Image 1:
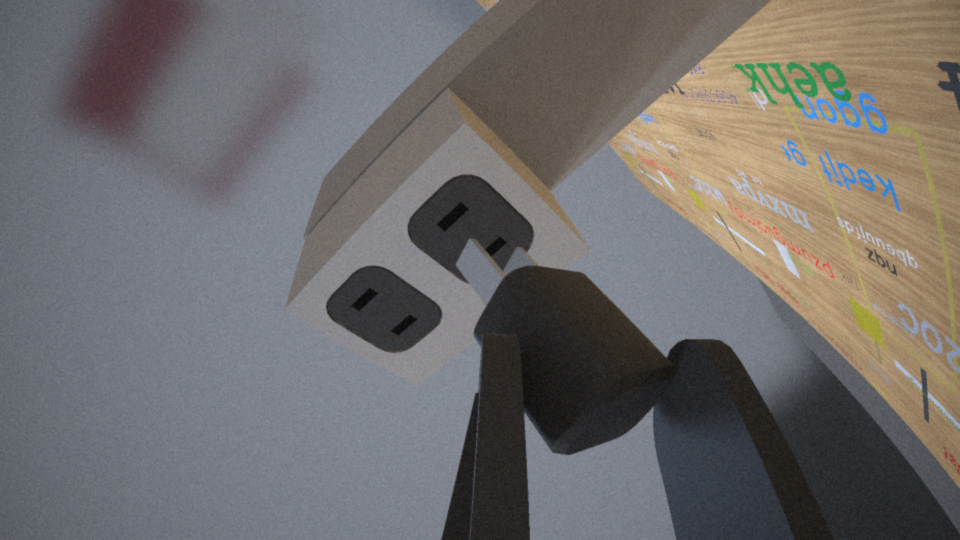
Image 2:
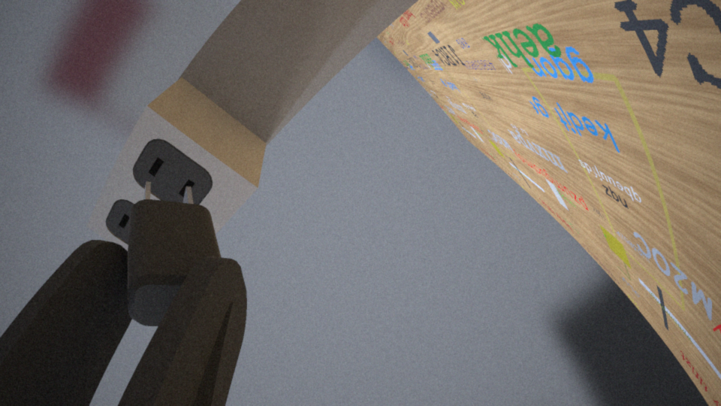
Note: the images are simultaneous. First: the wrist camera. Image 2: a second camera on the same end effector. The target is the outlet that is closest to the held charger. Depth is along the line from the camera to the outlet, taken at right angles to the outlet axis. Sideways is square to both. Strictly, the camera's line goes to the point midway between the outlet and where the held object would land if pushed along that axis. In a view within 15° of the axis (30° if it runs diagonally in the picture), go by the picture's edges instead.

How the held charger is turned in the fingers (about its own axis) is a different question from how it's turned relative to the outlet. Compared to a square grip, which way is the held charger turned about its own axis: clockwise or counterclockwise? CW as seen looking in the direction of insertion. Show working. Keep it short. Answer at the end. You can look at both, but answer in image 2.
Across its tip, its midline runs from (144, 189) to (188, 194)
Square in the fingers, that would run from (146, 198) to (188, 185)
So it's rolled about 27° clockwise
Final answer: Clockwise
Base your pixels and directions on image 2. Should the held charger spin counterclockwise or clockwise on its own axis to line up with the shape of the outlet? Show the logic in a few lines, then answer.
Across its tip, its midline runs from (144, 189) to (188, 194)
Matched to the outlet, that would run from (147, 183) to (186, 200)
So it's rolled about 20° counterclockwise
Final answer: Clockwise
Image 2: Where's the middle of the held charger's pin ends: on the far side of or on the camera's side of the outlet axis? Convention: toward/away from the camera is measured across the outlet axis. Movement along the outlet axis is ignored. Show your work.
Image 2: tip at (167, 192), outlet at (171, 177)
Image 1: tip at (489, 254), outlet at (472, 233)
Let g be the gap along the axis, d the offset away from image 2's camera, and s the offset to the right in image 2
s ≈ 1.1 mm
In image 2 it looks 4.4 mm out along the axis: 0.6 g + 0.8 d - 0.01 s = 4.4
In image 1 it looks 2.0 mm across the axis (right is positive): -0.84 d + 0.55 s = 2.0
Solving: g = 9.6 mm, d = -1.7 mm
Final answer: Camera's side
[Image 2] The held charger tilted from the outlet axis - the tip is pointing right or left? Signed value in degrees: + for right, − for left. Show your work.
Tip at (167, 192)
30 mm back along its center line: (172, 265)
If it were straight, that would be at (132, 262)
The difference has a component of 37.7 px right
At about 4.12 px/mm, that's 37.7 / 4.12 = 9.2 mm
Its rear end leans asin(9.2 / 30) = 18° that way, so its tip points left
Final answer: -18
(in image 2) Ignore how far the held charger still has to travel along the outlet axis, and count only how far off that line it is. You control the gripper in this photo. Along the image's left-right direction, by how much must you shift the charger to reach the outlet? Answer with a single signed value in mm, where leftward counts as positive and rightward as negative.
+1.1 mm
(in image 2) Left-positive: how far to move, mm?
1.1 mm
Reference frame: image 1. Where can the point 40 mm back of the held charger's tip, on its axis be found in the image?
(614, 405)
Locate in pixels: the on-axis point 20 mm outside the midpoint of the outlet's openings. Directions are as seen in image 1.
(489, 289)
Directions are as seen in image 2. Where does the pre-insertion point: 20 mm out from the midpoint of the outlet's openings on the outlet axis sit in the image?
(150, 215)
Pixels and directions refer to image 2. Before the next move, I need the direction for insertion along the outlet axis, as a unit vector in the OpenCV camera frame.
[-0.14, -0.56, 0.81]
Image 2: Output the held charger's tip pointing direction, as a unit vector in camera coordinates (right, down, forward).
[-0.45, -0.58, 0.67]
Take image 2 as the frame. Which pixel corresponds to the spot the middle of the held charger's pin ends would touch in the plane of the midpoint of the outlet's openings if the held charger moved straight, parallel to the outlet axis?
(175, 175)
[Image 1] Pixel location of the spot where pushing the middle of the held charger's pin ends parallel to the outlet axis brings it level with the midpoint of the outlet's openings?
(481, 231)
